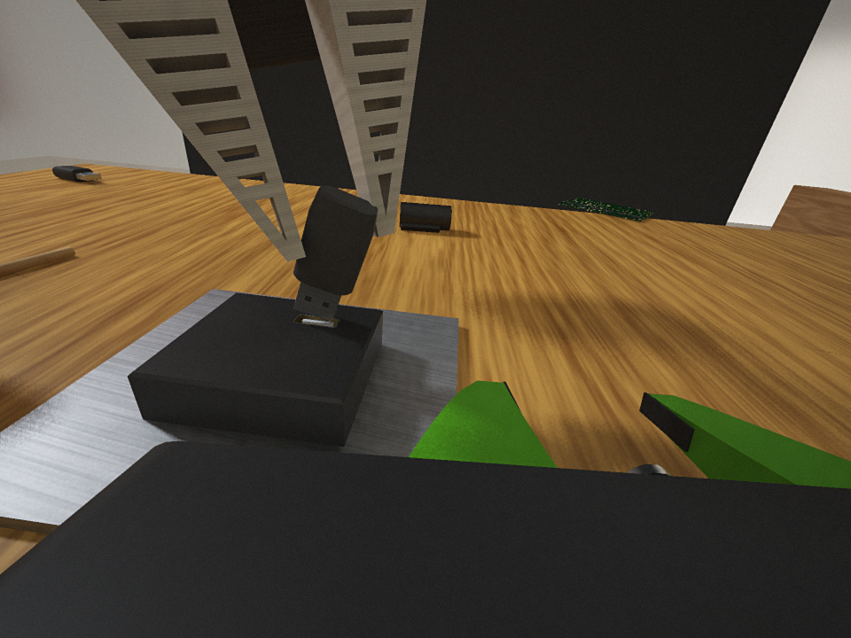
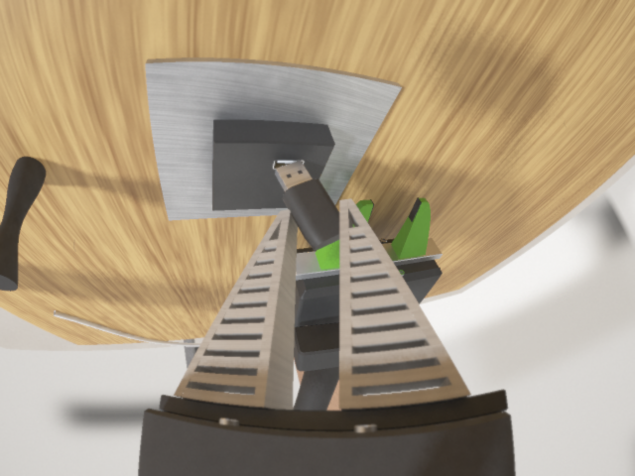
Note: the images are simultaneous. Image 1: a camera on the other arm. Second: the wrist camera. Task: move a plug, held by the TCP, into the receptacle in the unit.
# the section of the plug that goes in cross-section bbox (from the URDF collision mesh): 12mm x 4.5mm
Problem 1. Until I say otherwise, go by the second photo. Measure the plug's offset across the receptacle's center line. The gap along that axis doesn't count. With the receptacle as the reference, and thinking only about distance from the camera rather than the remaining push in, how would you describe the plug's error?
Closer to the camera than the target

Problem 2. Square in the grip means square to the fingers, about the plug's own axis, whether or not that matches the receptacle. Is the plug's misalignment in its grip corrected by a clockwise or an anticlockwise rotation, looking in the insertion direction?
Anticlockwise

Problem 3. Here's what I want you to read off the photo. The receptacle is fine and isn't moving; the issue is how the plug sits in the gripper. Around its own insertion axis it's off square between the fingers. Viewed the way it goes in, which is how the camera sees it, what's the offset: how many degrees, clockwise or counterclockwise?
31 degrees clockwise

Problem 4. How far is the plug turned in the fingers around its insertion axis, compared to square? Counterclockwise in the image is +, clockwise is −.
-31°

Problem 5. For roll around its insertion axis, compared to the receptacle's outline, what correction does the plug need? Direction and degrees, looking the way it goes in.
Clockwise 7°

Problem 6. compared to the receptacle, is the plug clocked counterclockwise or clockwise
counterclockwise

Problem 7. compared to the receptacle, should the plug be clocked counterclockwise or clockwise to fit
clockwise

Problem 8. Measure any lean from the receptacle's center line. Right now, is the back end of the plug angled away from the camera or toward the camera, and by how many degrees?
Away from the camera, 12 degrees

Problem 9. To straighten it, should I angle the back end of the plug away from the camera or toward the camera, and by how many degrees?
Toward the camera, 12 degrees

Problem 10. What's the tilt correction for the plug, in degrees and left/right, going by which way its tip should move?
15° right
